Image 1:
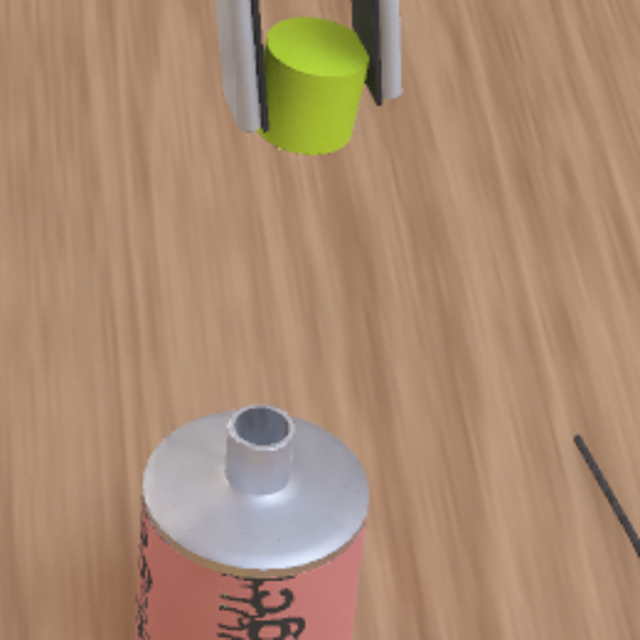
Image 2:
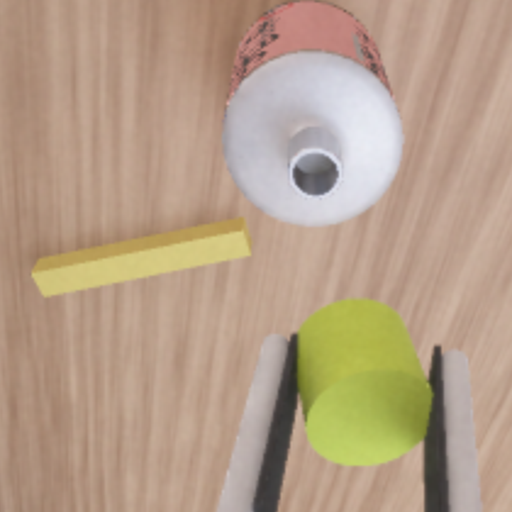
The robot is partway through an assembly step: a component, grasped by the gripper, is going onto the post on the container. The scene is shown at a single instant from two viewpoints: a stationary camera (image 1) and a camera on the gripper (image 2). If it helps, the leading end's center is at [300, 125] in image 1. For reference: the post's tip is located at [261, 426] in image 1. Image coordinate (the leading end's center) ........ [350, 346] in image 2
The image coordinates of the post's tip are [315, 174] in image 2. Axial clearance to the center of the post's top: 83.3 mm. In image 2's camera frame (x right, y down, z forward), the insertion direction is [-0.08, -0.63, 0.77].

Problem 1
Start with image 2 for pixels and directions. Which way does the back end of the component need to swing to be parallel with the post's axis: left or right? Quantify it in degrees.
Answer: Left, 6°
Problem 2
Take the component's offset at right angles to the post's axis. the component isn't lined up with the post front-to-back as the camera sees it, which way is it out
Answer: forward, toward the camera
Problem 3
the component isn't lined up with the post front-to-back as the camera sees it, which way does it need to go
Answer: back, away from the camera
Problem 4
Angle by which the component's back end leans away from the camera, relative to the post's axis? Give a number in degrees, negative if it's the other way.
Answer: 1
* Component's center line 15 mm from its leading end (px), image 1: [314, 66]
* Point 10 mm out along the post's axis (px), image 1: [264, 394]
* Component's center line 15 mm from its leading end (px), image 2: [366, 400]
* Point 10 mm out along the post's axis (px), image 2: [316, 190]
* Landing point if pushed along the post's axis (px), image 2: [330, 160]
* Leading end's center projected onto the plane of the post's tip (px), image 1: [273, 411]
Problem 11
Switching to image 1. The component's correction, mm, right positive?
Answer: -2.3 mm
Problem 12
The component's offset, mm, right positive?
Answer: 2.3 mm
